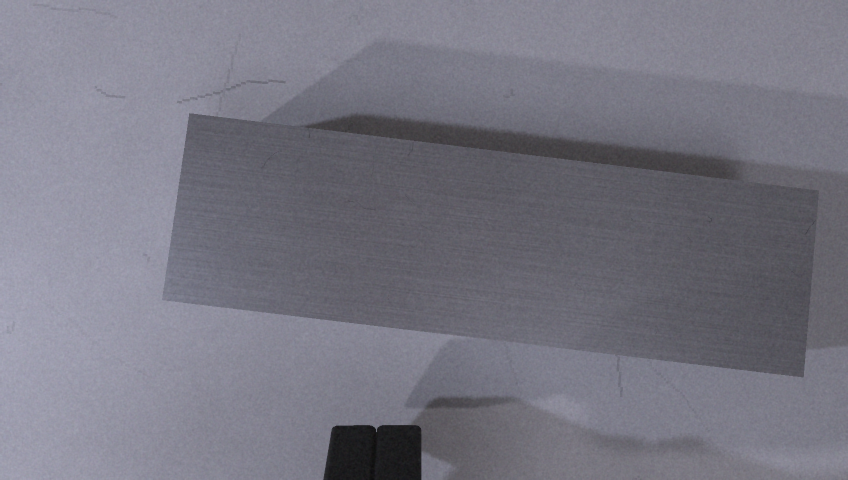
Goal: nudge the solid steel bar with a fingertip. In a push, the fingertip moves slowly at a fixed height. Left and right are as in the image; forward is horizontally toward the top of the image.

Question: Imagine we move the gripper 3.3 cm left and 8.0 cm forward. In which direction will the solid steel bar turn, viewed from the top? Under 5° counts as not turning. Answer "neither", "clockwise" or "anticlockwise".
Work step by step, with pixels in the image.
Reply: The push goes from [377, 441] to [247, 121].
In the image, it goes mostly up.
The center of mass is at [486, 246].
The push's line passes left of the center of mass.
Pushing up, left of the center of mass, turns it clockwise.
Answer: clockwise

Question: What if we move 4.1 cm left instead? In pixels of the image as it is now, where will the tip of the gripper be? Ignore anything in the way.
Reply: [210, 442]

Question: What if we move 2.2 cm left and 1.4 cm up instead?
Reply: [270, 463]
